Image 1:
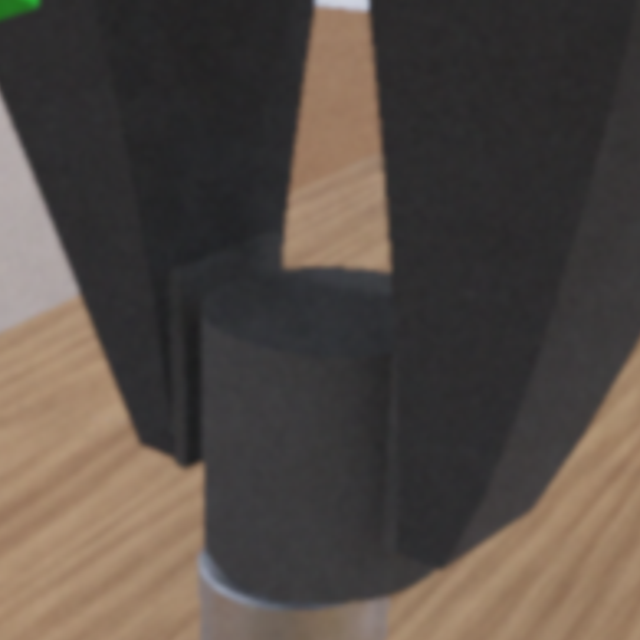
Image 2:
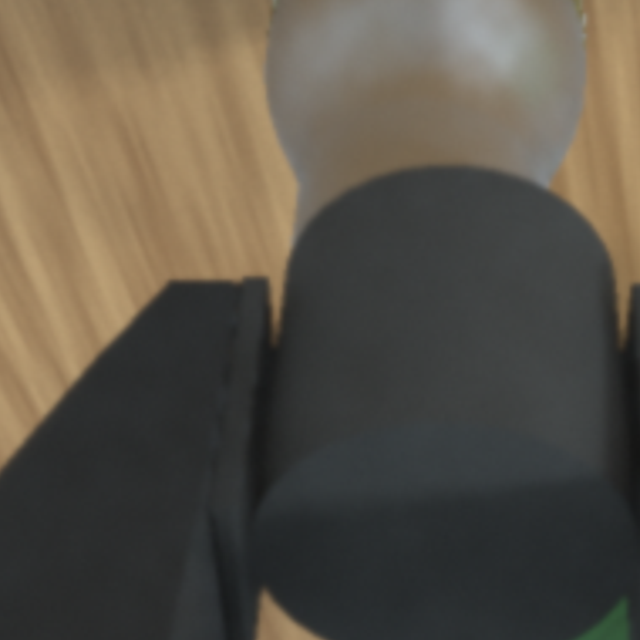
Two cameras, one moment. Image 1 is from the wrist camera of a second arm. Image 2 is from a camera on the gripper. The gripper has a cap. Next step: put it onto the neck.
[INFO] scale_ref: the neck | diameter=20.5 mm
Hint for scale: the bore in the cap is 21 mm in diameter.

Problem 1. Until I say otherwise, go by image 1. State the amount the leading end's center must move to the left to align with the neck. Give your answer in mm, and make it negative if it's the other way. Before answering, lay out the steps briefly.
Leading end at [324, 541], neck at [294, 555]
Gap along the axis ≈ 2.0 mm
Pushed straight on, it lands at [323, 557]
Its miss has a component of 29.2 px to the right
Scale that way ≈ 9.41 px/mm
Offset = 29.2 / 9.41 = 3.1 mm
Answer: 3.1
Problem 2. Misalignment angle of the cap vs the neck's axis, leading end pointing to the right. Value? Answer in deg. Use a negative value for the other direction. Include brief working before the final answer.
Leading end at [324, 541]
20 mm back along its center line: [332, 363]
If it were straight, that would be at [329, 364]
The difference has a component of 2.4 px to the right
At about 10.23 px/mm, that's 2.4 / 10.23 = 0.2 mm
Its back end leans asin(0.2 / 20) = 1° that way, so its leading end points to the left
Answer: -1
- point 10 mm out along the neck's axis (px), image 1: [296, 471]
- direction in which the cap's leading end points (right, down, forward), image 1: [-0.02, 0.86, 0.51]
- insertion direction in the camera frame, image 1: [0.00, 0.85, 0.53]
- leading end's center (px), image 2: [449, 294]
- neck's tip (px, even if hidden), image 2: [416, 292]
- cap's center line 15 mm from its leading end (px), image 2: [446, 437]
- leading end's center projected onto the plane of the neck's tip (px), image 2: [450, 276]
